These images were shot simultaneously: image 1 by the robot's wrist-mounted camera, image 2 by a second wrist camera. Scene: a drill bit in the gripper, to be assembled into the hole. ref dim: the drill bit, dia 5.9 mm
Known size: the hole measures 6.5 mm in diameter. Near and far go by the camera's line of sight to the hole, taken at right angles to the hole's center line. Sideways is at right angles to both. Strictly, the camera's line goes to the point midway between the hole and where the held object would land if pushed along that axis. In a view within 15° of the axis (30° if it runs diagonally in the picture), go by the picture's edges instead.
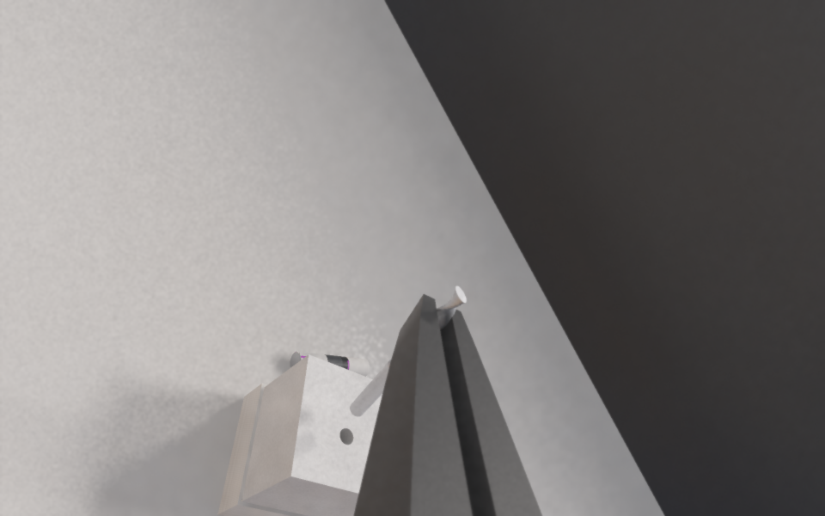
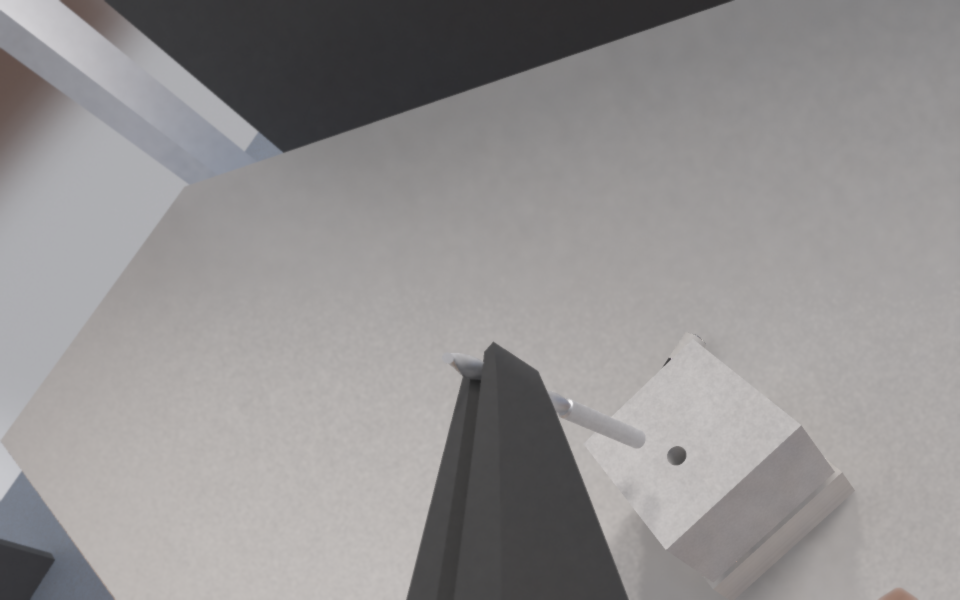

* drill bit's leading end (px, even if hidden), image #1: (356, 410)
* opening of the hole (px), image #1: (346, 436)
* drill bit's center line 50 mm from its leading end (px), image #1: (418, 340)
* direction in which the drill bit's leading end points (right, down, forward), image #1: [-0.46, 0.62, 0.63]
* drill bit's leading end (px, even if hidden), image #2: (639, 439)
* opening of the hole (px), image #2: (676, 455)
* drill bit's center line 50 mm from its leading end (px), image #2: (522, 390)
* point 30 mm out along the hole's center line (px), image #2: (633, 415)
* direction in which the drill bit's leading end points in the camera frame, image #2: [0.76, 0.39, 0.52]
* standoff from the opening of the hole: 12 mm
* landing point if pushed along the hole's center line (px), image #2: (656, 454)
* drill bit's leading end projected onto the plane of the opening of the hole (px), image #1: (337, 420)
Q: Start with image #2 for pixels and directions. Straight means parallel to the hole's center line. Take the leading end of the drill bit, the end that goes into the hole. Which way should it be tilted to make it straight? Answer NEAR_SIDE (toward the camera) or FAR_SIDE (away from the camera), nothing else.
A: FAR_SIDE
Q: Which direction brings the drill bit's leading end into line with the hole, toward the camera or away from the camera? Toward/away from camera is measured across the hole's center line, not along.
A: toward
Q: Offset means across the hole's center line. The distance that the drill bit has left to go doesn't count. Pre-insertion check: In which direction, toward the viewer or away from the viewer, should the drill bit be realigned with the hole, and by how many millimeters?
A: Toward the viewer, 5 mm
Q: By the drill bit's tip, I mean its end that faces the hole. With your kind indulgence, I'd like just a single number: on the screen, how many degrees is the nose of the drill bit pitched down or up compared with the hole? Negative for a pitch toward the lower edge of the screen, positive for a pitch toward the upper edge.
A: +12°
